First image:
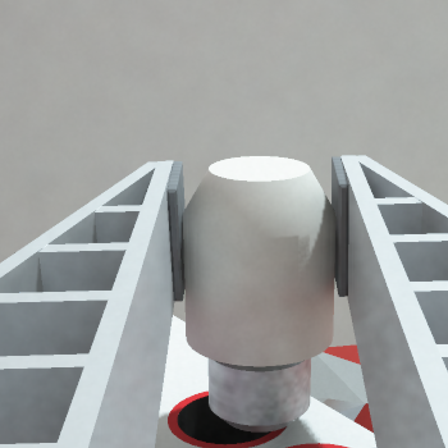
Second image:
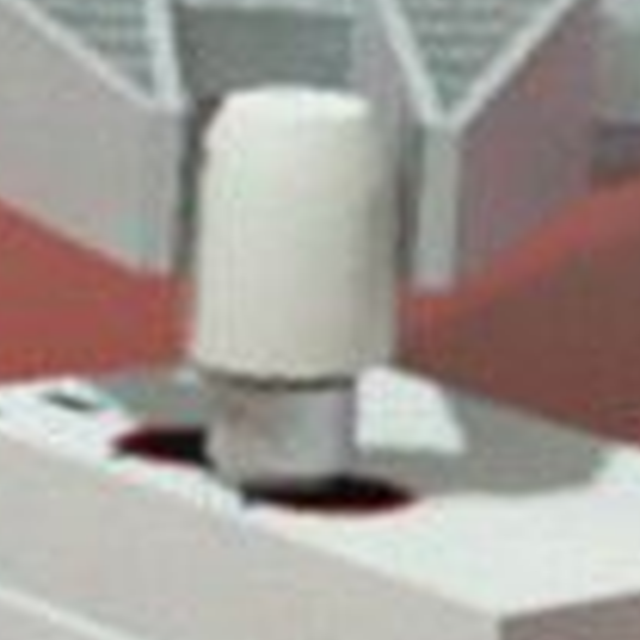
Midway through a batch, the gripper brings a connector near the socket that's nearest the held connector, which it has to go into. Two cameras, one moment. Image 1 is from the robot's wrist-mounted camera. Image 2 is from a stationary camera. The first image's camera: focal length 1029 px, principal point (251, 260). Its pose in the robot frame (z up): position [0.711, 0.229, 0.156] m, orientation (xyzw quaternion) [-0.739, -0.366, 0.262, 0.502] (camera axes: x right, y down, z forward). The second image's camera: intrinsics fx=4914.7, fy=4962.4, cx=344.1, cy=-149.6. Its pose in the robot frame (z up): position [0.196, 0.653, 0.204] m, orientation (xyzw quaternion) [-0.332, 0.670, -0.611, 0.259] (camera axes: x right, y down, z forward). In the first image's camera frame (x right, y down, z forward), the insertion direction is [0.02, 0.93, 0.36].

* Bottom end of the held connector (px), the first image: (259, 415)
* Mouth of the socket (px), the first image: (228, 417)
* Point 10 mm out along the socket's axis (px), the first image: (226, 362)
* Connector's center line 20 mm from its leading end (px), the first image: (259, 299)
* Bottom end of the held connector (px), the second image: (281, 476)
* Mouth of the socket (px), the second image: (327, 494)
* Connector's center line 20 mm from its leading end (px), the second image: (289, 295)
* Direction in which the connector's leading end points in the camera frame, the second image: [-0.04, 0.99, 0.15]
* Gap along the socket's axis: 0.1 cm
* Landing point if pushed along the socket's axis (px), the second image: (280, 488)
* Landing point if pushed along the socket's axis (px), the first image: (259, 422)
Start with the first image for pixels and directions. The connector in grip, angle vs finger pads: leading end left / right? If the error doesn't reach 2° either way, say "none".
none
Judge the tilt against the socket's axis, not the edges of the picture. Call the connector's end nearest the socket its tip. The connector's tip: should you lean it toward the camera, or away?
away
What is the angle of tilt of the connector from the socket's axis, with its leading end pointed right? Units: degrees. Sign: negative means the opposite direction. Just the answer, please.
-1
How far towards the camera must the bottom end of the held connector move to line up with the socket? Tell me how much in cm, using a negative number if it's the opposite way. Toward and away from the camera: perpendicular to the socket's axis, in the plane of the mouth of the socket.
-0.2
